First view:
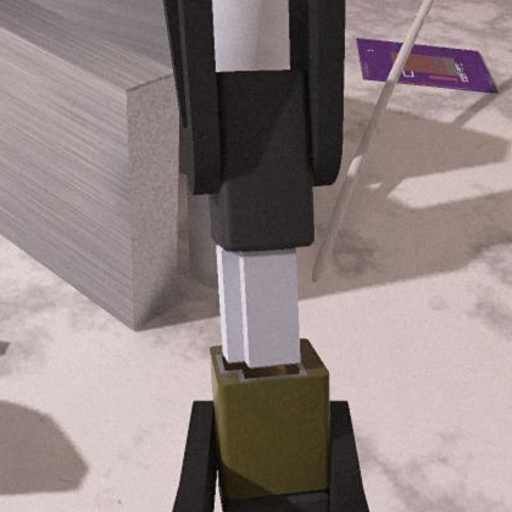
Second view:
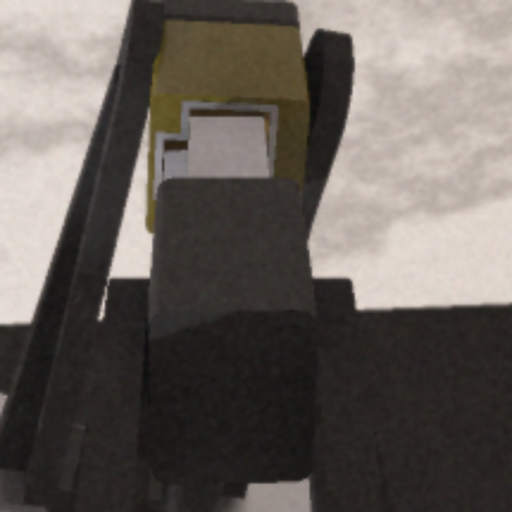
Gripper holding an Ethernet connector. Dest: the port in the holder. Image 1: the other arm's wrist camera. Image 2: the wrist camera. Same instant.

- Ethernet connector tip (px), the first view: [266, 355]
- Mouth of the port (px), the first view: [266, 359]
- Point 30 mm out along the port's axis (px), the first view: [256, 130]
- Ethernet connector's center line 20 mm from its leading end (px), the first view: [258, 205]
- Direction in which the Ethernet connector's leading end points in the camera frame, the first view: [0.05, 0.98, 0.19]
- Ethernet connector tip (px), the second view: [226, 174]
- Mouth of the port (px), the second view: [226, 169]
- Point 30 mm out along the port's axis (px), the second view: [227, 377]
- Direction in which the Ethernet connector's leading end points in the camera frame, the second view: [-0.05, -0.35, 0.94]
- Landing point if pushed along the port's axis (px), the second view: [226, 170]
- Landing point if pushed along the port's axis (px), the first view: [266, 360]
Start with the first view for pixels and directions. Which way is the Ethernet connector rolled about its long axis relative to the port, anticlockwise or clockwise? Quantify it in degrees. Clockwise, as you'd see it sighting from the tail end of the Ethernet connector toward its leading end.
3 degrees anticlockwise
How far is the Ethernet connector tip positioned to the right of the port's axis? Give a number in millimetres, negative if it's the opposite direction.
0.0
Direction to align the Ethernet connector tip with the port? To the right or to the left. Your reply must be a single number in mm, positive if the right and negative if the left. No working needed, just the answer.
0.0
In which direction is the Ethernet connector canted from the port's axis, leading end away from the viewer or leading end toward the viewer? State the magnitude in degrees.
5 degrees toward
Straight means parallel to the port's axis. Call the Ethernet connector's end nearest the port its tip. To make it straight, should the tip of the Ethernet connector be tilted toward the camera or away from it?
The tip should be tilted 5° away from the camera.
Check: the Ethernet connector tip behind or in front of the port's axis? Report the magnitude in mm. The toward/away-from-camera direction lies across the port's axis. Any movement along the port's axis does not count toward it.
0.2 mm in front
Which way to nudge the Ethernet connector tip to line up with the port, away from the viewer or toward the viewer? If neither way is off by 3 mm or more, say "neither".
neither
